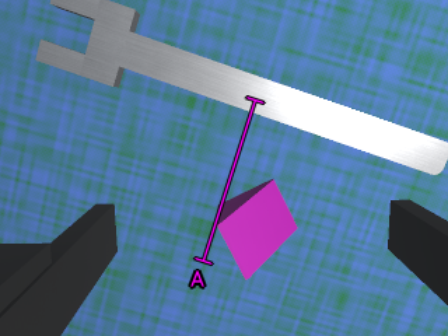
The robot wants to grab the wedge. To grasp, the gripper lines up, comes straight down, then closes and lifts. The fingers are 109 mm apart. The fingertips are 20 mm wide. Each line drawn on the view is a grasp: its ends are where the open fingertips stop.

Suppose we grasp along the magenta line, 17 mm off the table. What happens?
It slips out as the fingers close.
